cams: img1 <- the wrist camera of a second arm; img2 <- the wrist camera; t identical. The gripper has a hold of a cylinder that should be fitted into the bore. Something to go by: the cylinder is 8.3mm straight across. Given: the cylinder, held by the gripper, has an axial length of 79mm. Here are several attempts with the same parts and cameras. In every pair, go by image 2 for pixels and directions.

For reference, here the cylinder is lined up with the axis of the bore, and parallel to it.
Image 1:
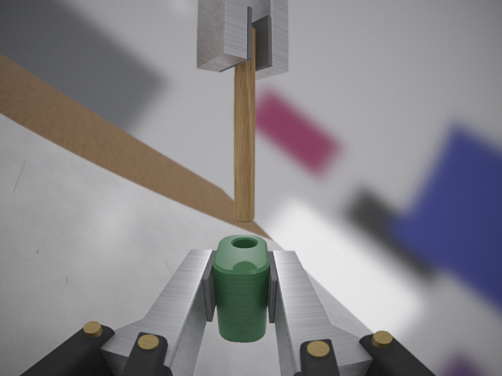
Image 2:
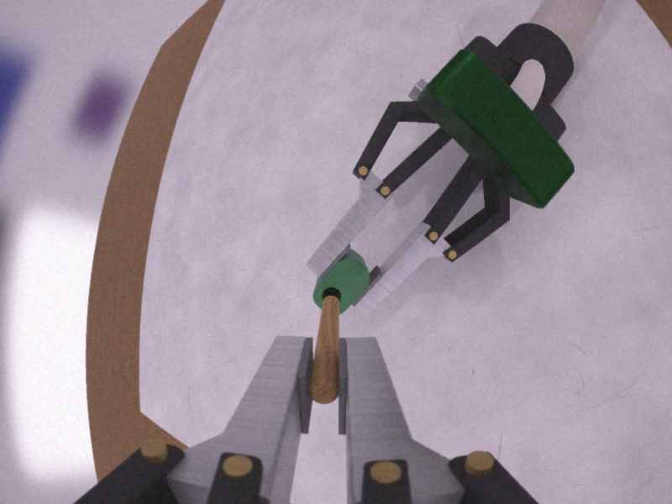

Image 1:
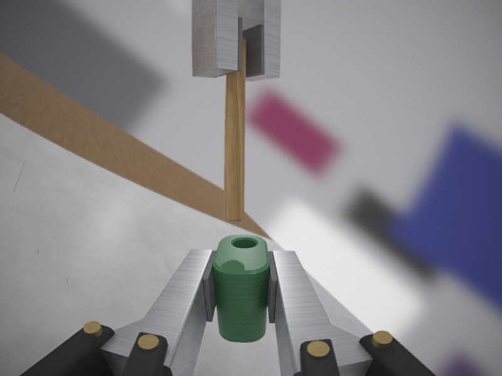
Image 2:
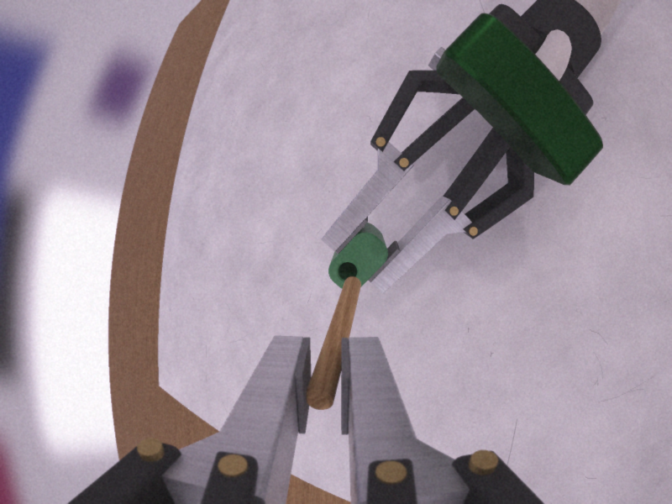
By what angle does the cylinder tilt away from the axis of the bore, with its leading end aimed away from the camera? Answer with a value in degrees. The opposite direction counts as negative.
-6
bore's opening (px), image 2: (347, 271)
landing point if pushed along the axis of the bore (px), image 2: (353, 277)

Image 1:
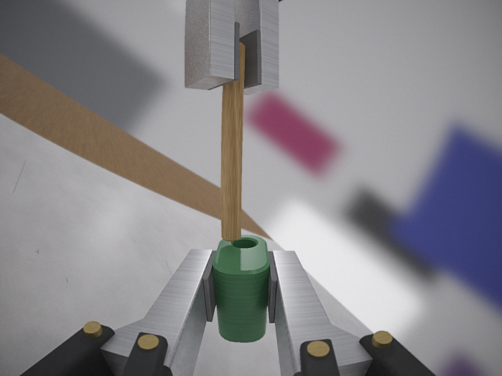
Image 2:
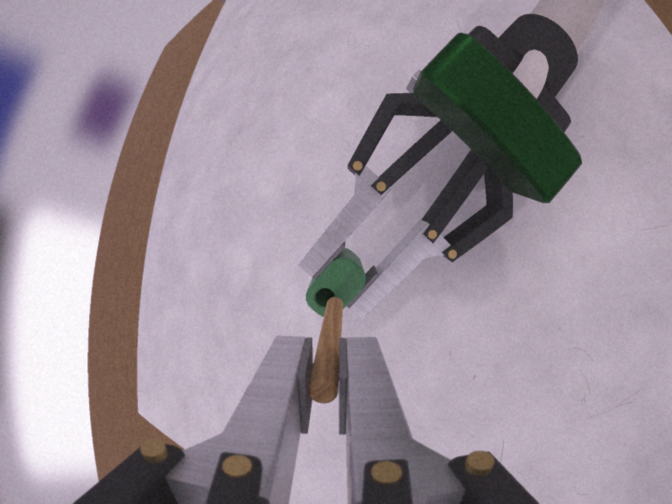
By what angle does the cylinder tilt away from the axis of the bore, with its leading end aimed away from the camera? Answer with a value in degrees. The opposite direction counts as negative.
0
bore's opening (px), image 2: (325, 298)
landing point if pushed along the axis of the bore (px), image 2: (335, 302)

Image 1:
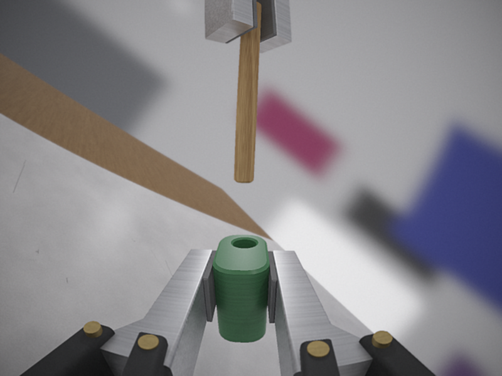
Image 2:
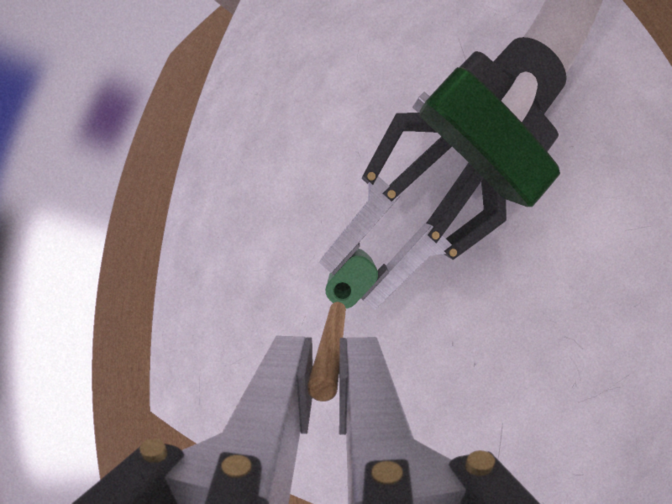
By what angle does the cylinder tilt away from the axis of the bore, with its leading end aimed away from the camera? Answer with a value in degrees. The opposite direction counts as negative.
+2
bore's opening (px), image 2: (342, 291)
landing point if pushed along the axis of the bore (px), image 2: (339, 295)
